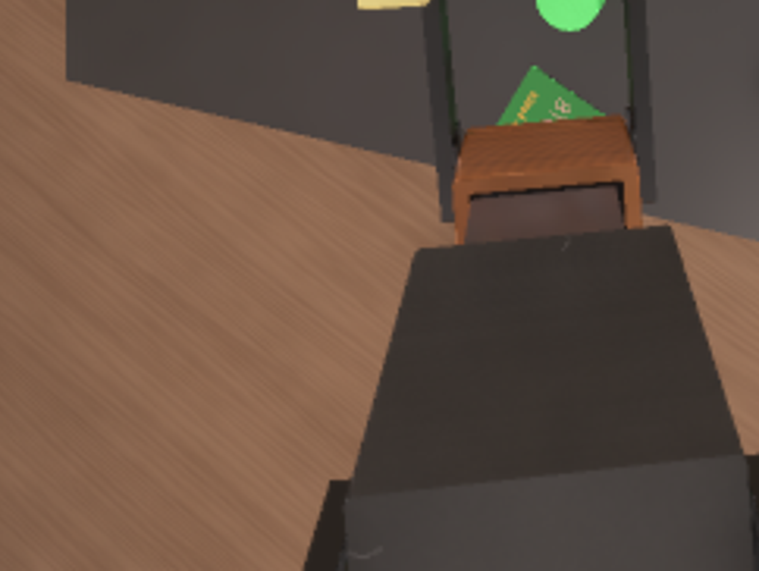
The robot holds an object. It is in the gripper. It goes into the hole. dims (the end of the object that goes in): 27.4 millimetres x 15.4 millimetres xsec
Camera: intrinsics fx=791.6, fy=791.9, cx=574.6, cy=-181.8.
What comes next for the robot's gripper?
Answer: It's lined up and straight, so push it straight in.
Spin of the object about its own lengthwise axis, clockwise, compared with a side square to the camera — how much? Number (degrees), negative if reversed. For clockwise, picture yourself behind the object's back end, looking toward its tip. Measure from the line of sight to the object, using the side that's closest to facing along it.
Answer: -3
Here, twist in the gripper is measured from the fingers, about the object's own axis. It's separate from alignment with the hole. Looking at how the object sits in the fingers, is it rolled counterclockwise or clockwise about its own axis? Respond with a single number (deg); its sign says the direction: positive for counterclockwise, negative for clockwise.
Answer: 3
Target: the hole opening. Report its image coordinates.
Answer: x=549, y=232
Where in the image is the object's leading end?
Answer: x=546, y=230
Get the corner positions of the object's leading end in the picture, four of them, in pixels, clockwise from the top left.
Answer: x=475, y=198, x=611, y=186, x=617, y=261, x=481, y=275
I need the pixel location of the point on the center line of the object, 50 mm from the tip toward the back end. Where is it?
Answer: x=551, y=438
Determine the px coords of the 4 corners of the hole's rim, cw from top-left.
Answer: x=468, y=194, x=623, y=180, x=629, y=270, x=475, y=285
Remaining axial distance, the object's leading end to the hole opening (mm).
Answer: 0.5 mm
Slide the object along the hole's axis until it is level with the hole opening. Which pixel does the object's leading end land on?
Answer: x=546, y=229
